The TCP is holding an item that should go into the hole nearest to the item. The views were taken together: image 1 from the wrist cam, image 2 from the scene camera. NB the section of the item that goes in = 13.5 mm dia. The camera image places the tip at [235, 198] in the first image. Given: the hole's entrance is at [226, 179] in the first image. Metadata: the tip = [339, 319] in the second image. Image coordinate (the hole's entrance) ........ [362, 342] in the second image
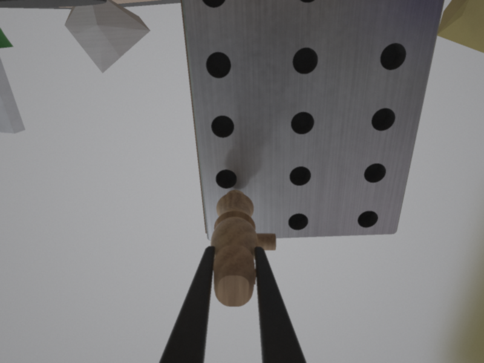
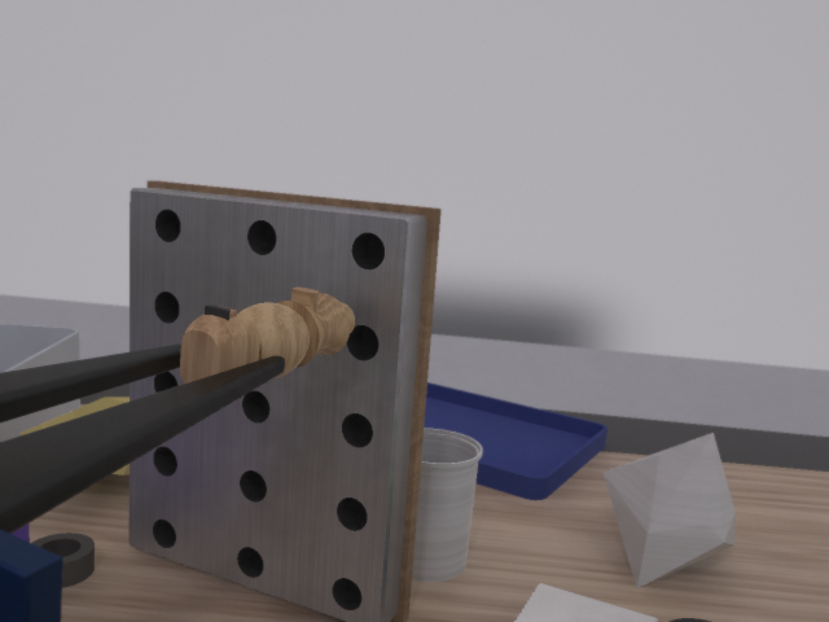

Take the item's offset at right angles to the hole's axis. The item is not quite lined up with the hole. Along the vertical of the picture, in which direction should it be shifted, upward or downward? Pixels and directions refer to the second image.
Downward
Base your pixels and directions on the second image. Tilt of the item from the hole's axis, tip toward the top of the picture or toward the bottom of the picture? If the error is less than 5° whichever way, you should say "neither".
neither
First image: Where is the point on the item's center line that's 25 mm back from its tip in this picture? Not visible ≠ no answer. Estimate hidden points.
[234, 220]
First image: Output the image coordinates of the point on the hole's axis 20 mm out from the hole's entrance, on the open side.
[225, 193]
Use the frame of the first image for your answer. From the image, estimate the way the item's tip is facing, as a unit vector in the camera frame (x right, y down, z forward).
[0.00, -0.44, 0.90]
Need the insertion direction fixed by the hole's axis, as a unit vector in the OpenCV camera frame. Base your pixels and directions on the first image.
[0.00, -0.44, 0.90]
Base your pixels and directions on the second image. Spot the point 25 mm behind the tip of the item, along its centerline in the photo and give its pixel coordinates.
[303, 330]
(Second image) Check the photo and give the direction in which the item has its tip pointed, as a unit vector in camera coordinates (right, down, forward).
[0.42, -0.15, 0.90]
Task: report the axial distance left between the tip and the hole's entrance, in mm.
8.8 mm
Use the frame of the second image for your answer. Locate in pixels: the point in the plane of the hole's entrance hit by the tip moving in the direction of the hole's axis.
[351, 316]
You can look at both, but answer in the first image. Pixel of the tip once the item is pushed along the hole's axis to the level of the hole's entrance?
[235, 192]
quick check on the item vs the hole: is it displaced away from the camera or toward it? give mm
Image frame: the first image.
away from the camera, 9.1 mm
